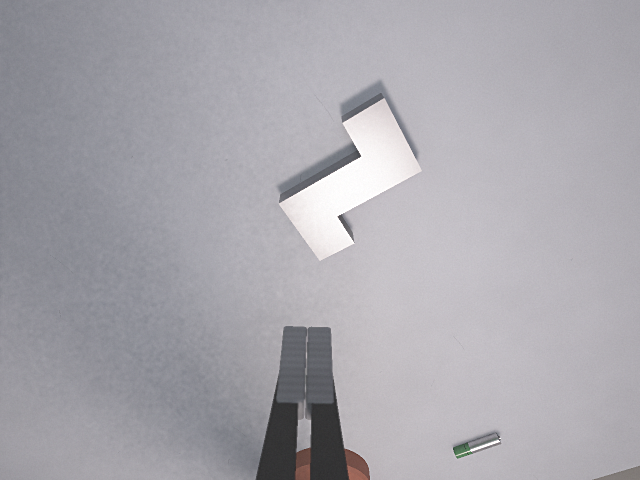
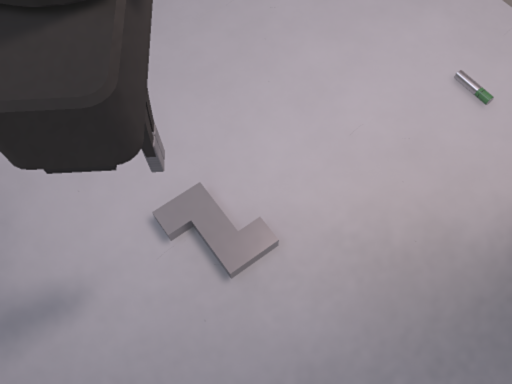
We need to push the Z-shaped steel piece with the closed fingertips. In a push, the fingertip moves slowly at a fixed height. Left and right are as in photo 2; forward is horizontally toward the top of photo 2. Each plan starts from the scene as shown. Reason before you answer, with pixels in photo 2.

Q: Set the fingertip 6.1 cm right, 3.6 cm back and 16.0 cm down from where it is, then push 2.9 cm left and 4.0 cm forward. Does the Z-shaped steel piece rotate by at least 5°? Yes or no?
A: Center of mass: (215, 228)
Path: (266, 296) to (232, 250)
Looking along the push, its line passes 0.1 cm right of the center of mass.
That leaves almost no lever to turn it.
Answer: No

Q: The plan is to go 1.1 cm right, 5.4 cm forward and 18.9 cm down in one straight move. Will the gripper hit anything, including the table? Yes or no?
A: Path of the gripper's tip: (158, 161) to (214, 210)
Height above the table: 16.7 cm to -2.2 cm
After 15.9 cm, a finger hits the Z-shaped steel piece at (203, 206).
Answer: Yes

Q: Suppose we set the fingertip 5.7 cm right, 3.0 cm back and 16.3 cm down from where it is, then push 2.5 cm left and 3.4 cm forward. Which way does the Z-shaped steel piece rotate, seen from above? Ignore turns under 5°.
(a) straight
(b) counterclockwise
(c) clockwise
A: Center of mass: (215, 228)
Path: (262, 290) to (234, 252)
Looking along the push, its line passes 0.2 cm right of the center of mass.
That leaves almost no lever to turn it.
Answer: a

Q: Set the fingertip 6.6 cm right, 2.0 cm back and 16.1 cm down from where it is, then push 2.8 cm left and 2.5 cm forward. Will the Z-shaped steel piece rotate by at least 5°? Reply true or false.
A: Center of mass: (215, 228)
Path: (272, 278) to (239, 249)
The line of the push goes through the center of mass.
That leaves almost no lever to turn it.
Answer: false

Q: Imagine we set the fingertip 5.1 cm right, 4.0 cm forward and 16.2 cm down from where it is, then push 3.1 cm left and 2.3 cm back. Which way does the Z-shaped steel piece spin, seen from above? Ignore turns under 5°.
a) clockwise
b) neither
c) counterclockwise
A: Center of mass: (215, 228)
Path: (254, 213) to (218, 237)
Looking along the push, its line passes 0.7 cm left of the center of mass.
Pushing on the left turns it clockwise.
Answer: a

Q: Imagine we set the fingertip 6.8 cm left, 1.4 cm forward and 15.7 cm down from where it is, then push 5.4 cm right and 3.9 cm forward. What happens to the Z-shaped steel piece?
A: Center of mass: (215, 228)
Path: (118, 238) to (183, 197)
Looking along the push, its line passes 4.2 cm left of the center of mass.
Pushing on the left turns it clockwise.
Answer: It slides, and turns clockwise by about 25° (seen from above).

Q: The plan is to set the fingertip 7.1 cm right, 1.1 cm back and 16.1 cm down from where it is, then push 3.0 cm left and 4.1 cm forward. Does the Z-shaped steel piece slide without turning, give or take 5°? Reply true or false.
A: Center of mass: (215, 228)
Path: (278, 267) to (244, 223)
Looking along the push, its line passes 2.4 cm right of the center of mass.
Pushing on the right turns it counterclockwise.
Answer: false

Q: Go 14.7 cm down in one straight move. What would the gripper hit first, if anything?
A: Path of the gripper's tip: (158, 161) to (193, 249)
Height above the table: 16.7 cm to 2.0 cm
Nothing is in the way.
Answer: Nothing
